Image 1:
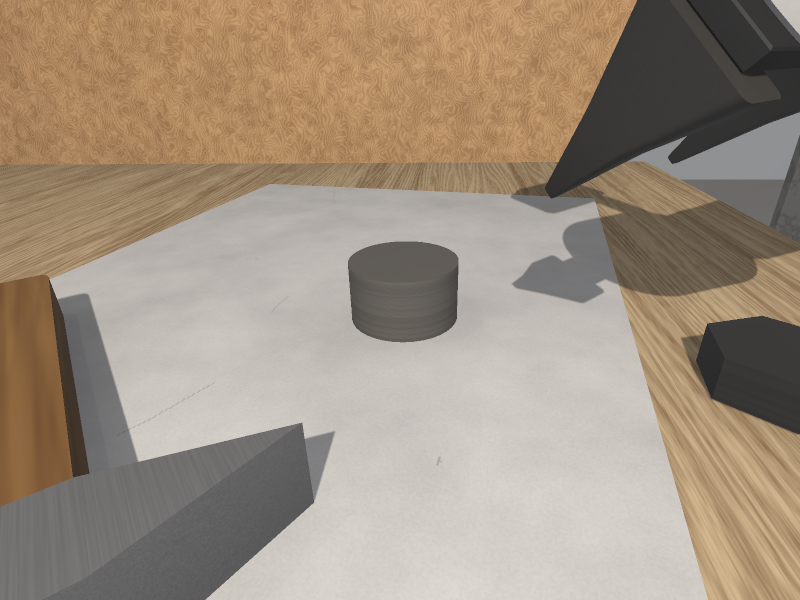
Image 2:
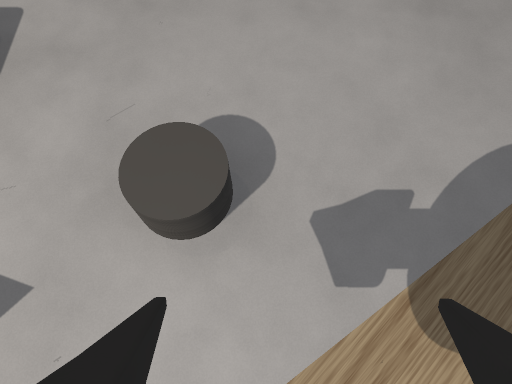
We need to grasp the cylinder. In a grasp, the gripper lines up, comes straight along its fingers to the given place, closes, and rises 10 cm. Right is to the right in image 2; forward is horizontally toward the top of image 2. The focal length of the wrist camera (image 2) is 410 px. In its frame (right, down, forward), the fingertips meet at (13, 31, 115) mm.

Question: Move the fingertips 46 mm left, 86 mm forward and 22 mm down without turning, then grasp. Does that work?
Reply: No.

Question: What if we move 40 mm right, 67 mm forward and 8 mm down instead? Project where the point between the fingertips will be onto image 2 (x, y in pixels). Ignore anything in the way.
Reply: (403, 115)

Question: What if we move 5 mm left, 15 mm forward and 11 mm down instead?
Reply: (280, 260)
